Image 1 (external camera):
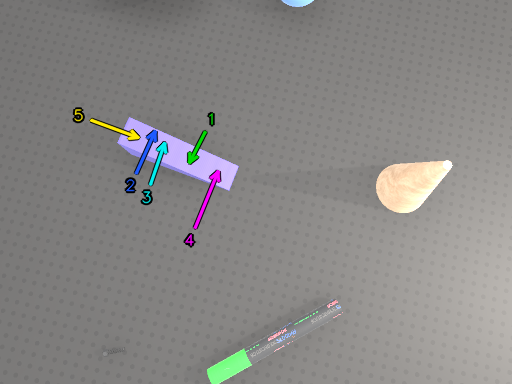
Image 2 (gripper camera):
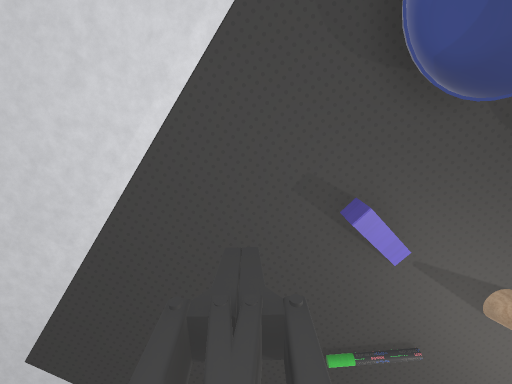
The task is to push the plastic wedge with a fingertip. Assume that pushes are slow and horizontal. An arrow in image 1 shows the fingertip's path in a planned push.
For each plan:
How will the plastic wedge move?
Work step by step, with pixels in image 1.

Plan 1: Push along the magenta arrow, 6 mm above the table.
Center of mass: (167, 151)
Path: (195, 227) to (217, 171)
Looking along the push, its line passes 56 mm right of the center of mass.
Pushing on the right turns it counterclockwise.
Answer: It slides, and turns counterclockwise by about 20° (seen from above).
